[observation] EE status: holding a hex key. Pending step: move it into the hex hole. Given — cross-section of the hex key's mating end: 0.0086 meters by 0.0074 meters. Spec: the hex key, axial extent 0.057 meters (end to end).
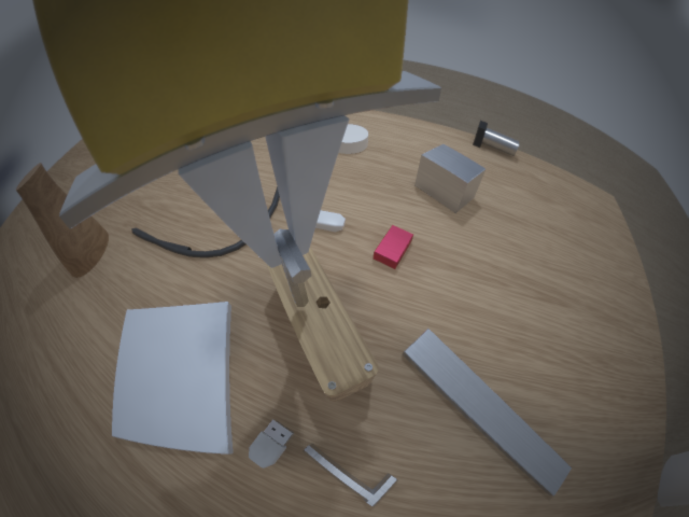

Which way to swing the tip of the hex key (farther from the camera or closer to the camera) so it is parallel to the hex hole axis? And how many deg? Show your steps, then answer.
Tip at (301, 301)
50 mm back along its center line: (285, 247)
If it were straight, that would be at (285, 247)
The difference has a component of 0.0 px farther from the camera
At about 1.83 px/mm, that's 0.0 / 1.83 = 0.0 mm
Its upper end leans asin(0.0 / 50) = 0° that way
Answer: 0 deg
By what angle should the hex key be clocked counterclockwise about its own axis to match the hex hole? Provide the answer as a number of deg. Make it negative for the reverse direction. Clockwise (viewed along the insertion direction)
-1
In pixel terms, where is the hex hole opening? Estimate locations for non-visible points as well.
(323, 302)
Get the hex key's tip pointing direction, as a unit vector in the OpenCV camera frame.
[0.00, 0.59, 0.81]
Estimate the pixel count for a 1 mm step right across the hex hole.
1.7
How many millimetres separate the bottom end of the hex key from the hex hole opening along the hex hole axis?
8.4 mm
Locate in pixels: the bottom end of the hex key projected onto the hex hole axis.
(322, 295)
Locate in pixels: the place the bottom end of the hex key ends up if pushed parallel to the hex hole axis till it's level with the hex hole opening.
(303, 307)
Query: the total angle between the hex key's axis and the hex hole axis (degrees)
0 deg
